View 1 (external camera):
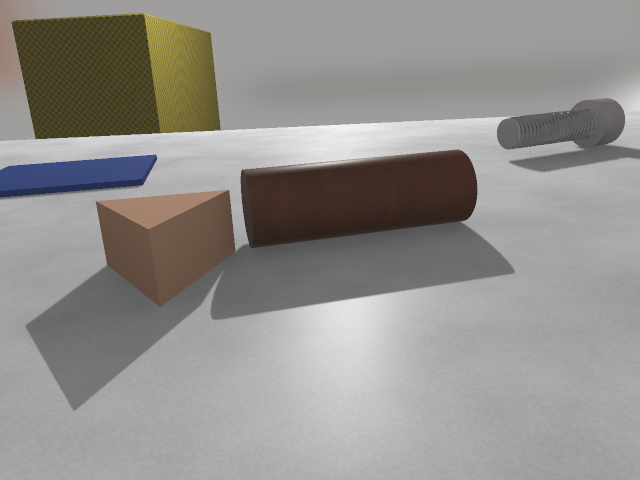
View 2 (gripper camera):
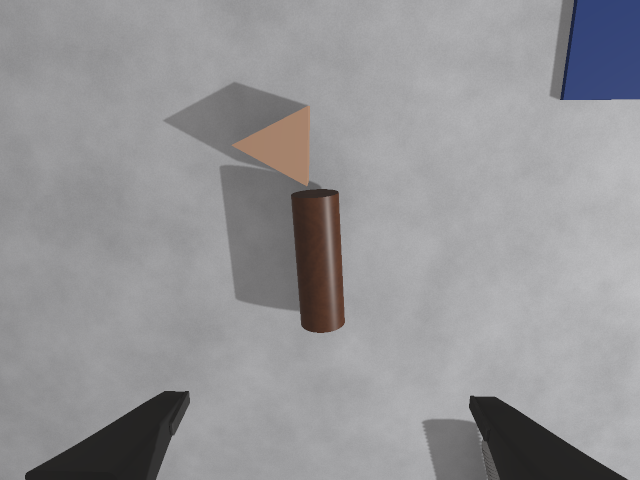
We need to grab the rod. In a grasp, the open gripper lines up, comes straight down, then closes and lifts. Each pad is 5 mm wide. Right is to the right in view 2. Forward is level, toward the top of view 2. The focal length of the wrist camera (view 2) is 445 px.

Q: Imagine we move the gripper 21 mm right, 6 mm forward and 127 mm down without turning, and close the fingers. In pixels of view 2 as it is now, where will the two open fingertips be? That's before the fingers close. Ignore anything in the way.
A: [286, 259] and [442, 261]

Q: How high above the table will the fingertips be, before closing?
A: 8 mm

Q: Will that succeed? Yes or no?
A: Yes
